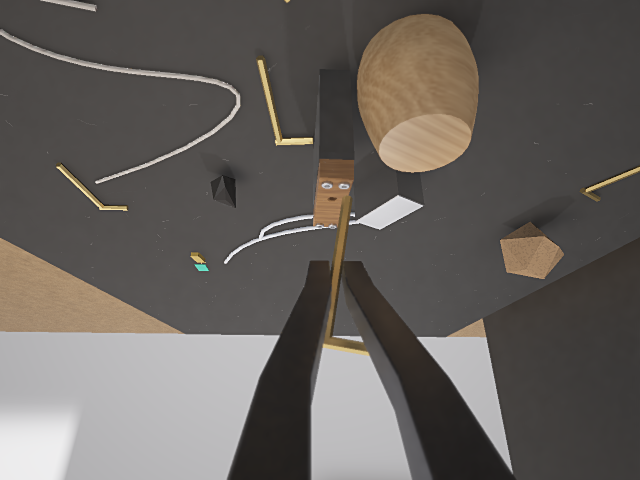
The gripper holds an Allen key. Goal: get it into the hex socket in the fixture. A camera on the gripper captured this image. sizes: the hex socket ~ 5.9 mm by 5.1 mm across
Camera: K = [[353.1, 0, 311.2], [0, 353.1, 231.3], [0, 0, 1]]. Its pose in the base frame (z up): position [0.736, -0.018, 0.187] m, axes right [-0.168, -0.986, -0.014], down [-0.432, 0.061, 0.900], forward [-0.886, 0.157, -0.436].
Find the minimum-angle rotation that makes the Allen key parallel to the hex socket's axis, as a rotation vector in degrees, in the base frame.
[8, -5, 1]
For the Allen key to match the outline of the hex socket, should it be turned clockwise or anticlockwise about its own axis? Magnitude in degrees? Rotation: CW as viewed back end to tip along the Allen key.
Unclear from this view: somewhere between 32° clockwise and 13° anticlockwise. I'd look again from closer, or from another side.
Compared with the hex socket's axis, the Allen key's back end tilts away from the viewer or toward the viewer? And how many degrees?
Toward, 5°
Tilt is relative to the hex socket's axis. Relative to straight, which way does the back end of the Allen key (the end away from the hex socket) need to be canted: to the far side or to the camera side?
Far side
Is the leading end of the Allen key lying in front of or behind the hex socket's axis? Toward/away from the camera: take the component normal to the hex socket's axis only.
In front
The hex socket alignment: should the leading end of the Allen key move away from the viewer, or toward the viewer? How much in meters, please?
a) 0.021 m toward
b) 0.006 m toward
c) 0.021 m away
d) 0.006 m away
c
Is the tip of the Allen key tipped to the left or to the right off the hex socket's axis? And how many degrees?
Right, 8°
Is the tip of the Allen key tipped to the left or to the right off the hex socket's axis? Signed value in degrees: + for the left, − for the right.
-8
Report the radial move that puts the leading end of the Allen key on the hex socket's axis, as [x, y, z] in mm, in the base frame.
[-20.3, 10.3, -2.7]
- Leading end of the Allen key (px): (347, 197)
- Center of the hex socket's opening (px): (332, 199)
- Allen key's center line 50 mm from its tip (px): (333, 288)
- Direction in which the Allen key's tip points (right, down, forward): [0.17, -0.91, 0.38]
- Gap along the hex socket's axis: 0.009 m
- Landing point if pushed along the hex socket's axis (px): (347, 182)
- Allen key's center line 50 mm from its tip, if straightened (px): (349, 291)
